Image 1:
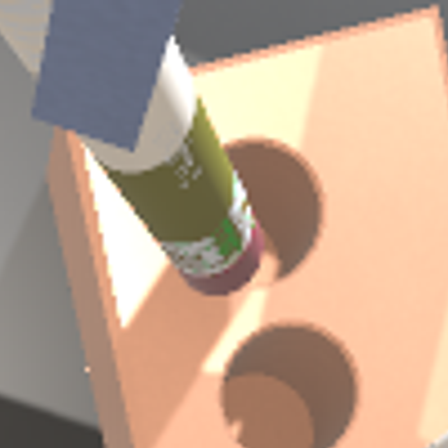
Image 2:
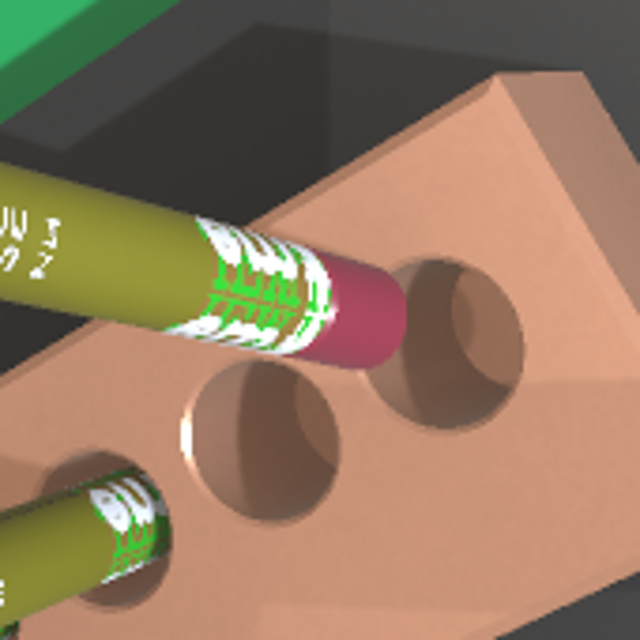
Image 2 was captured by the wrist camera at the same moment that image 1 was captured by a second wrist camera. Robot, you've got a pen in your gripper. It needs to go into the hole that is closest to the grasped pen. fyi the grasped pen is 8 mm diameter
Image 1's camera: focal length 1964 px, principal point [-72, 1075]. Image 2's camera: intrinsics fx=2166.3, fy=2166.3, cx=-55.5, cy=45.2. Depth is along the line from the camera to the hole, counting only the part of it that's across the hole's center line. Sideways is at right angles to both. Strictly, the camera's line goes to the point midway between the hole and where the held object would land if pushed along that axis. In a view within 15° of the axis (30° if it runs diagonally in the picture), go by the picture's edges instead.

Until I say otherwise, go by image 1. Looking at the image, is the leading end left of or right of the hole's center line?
Left
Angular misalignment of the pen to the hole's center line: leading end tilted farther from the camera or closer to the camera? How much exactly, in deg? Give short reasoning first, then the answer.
Leading end at [220, 252]
30 mm back along its center line: [177, 179]
If it were straight, that would be at [278, 143]
The difference has a component of 77.3 px closer to the camera
At about 13.7 px/mm, that's 77.3 / 13.7 = 5.6 mm
Its rear end leans asin(5.6 / 30) = 11° that way, so its leading end points farther from the camera
Final answer: Farther, 11 degrees
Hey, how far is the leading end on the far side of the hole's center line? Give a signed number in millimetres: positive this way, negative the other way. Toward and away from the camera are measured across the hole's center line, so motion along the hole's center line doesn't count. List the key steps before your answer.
Image 1: leading end at [220, 252], hole at [253, 213]
Image 2: leading end at [366, 318], hole at [435, 344]
Let g be the gap along the axis, d the offset away from image 1's camera, and s the offset to the right in image 1
s ≈ -0.9 mm
In image 1 it looks -4.1 mm out along the axis: 0.31 g + 0.95 d + 0.01 s = -4.1
In image 2 it looks 4.1 mm out along the axis: 0.36 g - 0.79 d + 0.5 s = 4.1
Solving: g = 1.9 mm, d = -4.9 mm
Final answer: -4.9
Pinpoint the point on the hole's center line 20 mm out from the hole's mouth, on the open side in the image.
[292, 141]
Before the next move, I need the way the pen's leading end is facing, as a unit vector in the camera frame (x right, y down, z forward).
[0.25, -0.21, 0.94]
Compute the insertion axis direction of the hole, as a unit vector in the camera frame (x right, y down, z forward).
[0.00, -0.14, 0.99]
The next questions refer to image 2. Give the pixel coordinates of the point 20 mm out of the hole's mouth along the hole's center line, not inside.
[330, 379]
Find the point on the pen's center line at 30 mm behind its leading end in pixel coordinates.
[130, 262]
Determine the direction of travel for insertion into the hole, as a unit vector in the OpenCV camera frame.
[0.54, 0.00, 0.84]
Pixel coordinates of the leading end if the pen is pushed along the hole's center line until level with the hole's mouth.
[375, 315]
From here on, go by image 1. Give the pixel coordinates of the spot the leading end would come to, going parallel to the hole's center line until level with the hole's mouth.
[217, 257]
